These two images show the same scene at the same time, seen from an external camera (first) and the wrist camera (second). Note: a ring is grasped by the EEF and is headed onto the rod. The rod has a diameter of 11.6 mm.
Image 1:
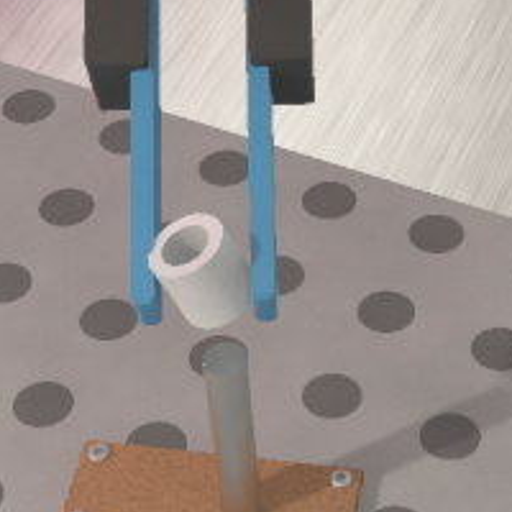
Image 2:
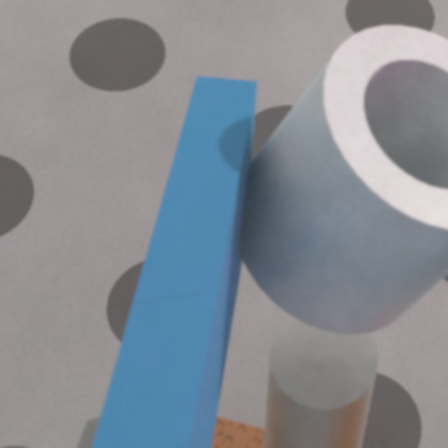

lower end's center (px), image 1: (221, 297)
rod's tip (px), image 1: (224, 359)
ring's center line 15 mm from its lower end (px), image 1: (194, 258)
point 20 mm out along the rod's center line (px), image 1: (218, 304)
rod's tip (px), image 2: (324, 357)
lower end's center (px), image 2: (329, 234)
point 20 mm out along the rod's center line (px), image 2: (336, 260)
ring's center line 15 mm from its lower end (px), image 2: (404, 152)
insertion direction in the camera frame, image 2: [-0.09, 0.68, 0.73]
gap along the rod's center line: 23.3 mm
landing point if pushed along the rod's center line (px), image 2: (315, 350)
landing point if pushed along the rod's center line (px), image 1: (228, 360)

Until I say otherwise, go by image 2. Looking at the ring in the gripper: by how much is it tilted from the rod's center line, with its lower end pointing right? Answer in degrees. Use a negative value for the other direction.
-22

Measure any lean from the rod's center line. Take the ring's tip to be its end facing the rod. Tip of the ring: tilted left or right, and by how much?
Left by 22°

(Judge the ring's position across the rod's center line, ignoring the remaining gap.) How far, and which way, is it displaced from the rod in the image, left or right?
1.0 mm left

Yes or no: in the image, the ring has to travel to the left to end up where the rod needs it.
No

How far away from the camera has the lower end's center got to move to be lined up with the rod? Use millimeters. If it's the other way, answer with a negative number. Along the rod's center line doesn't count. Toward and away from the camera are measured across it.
-0.7

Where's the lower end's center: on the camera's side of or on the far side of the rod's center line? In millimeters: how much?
far side, 0.7 mm
